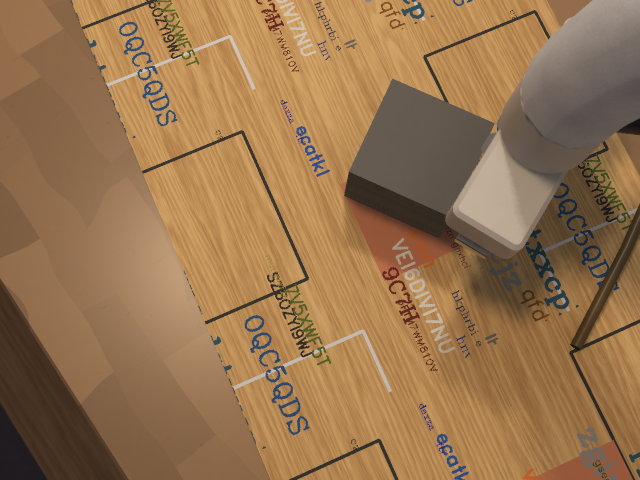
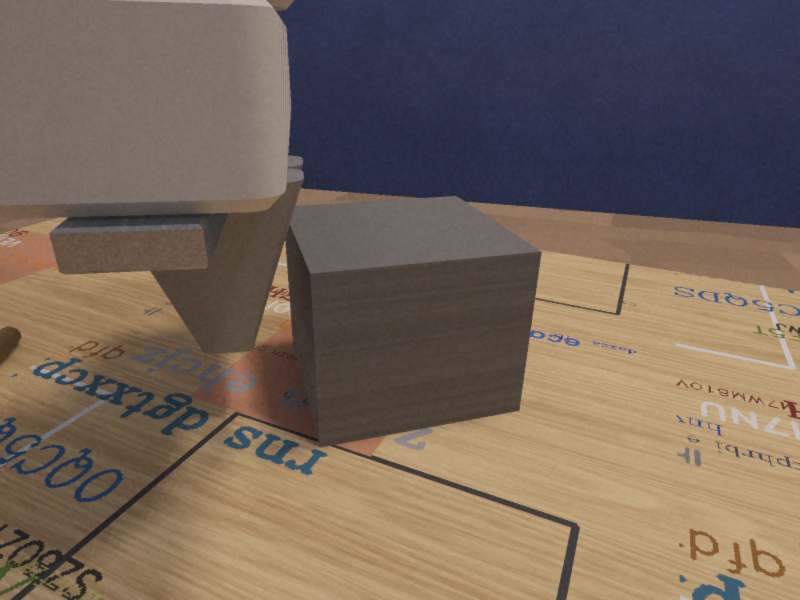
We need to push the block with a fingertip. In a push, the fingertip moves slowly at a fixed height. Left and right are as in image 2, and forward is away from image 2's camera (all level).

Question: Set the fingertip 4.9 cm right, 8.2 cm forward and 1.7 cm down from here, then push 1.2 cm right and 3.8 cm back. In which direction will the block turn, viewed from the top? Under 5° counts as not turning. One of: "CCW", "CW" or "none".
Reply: CW
